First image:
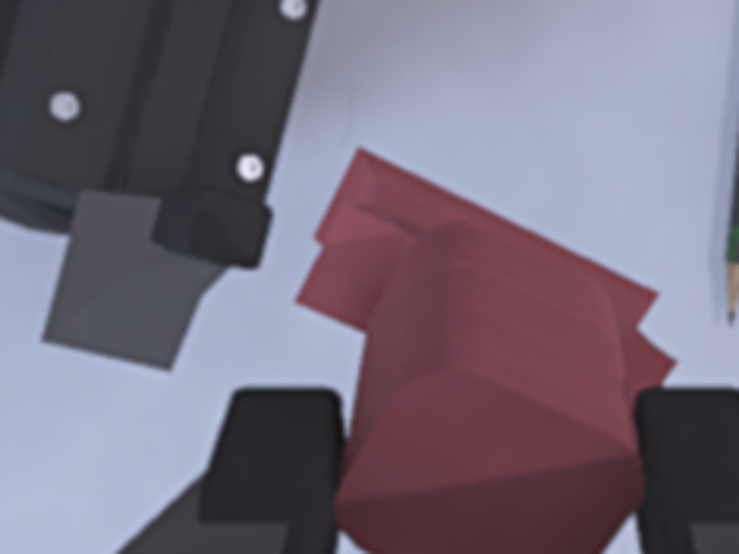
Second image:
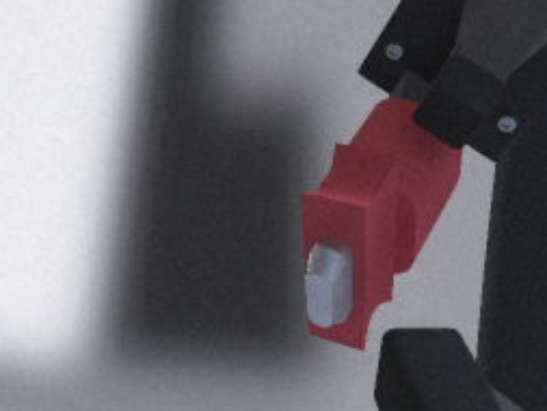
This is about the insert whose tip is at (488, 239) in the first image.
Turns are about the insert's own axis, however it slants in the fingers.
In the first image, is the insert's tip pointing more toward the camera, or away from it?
Away

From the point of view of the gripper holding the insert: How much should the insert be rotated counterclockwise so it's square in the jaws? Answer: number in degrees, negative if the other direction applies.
28

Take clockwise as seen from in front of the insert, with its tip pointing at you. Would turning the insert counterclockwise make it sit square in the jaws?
No

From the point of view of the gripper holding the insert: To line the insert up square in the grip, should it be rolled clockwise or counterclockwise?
Counterclockwise
